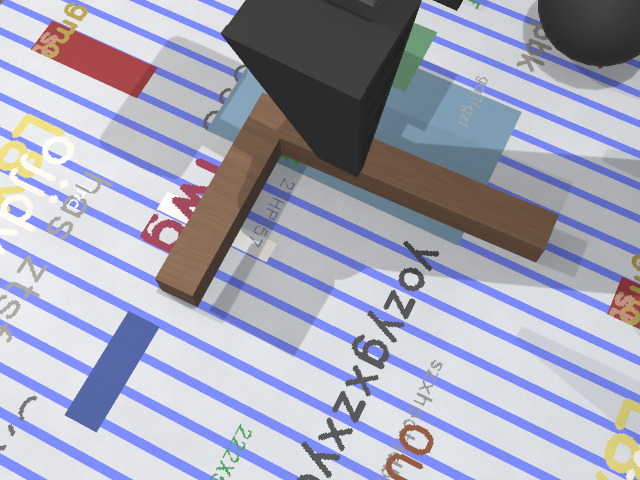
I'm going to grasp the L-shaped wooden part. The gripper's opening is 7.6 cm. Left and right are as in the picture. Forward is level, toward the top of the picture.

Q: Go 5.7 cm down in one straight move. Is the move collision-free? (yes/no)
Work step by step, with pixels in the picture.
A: Path of the gripper's tip: (393, 76) to (382, 148)
Height above the table: 8.8 cm to 3.0 cm
Nothing is in the way.
Answer: yes
